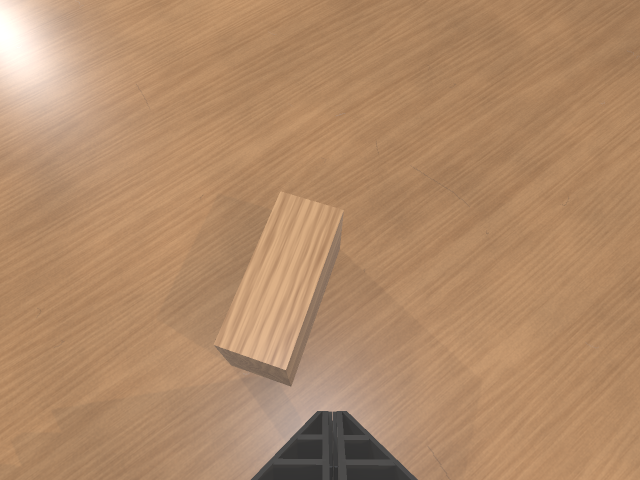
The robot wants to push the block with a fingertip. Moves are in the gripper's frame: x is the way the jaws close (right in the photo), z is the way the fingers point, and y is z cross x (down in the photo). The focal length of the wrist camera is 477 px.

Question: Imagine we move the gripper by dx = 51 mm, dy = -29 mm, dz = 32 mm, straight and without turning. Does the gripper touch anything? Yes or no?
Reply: No
